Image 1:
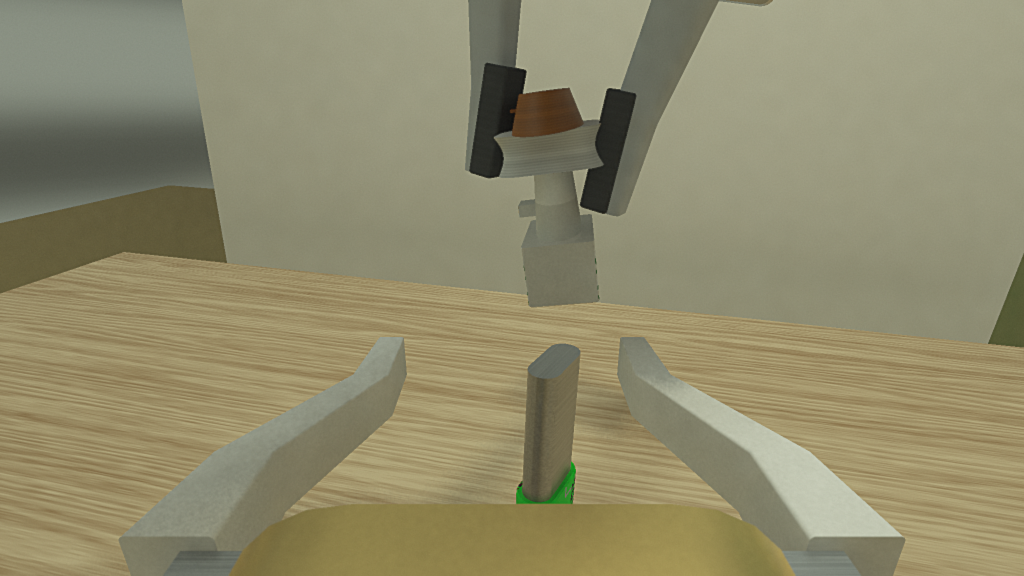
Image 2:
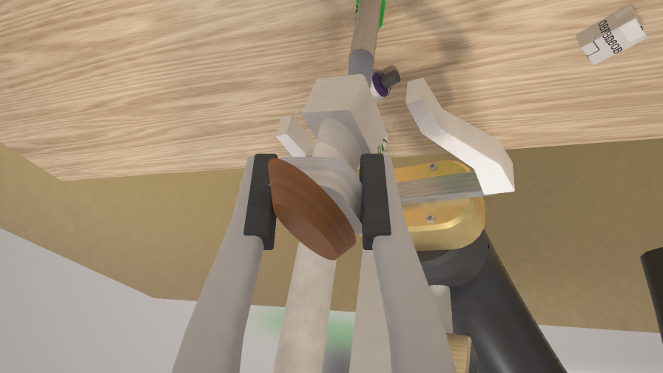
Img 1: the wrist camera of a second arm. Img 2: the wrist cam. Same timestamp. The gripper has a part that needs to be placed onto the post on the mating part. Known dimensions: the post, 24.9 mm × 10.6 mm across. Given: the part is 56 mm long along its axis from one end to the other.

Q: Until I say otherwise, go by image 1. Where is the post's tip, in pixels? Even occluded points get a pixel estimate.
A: (554, 360)
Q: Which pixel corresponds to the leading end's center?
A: (565, 284)
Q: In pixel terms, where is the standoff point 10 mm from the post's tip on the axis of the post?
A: (556, 331)
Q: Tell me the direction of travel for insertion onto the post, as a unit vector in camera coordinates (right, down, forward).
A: [-0.03, 0.93, 0.36]
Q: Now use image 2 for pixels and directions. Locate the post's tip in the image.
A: (360, 72)
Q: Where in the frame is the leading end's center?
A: (354, 108)
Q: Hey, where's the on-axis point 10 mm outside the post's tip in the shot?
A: (357, 89)
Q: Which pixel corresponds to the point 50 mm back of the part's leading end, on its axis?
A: (313, 219)
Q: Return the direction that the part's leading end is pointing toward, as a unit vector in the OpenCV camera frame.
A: [0.30, -0.83, 0.46]
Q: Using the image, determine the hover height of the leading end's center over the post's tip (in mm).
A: 25 mm
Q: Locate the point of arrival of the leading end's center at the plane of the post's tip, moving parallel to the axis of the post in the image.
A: (361, 66)
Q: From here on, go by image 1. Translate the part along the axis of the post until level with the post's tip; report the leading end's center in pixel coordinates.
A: (560, 355)
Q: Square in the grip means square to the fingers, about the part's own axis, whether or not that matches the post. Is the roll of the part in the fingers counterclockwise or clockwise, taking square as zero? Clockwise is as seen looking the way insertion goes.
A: Counterclockwise
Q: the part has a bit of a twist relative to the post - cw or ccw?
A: ccw
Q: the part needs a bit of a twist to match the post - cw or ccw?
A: cw
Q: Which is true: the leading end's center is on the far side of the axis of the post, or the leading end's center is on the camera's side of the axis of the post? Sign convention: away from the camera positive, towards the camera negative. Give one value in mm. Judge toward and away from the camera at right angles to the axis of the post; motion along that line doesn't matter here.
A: 3
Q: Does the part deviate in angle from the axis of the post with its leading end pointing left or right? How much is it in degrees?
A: Right, 10 deg
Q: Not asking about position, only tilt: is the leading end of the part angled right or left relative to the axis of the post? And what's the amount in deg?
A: Right, 10 deg
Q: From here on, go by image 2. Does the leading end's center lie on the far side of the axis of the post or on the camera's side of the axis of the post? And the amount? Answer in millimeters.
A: Camera's side, 3 mm
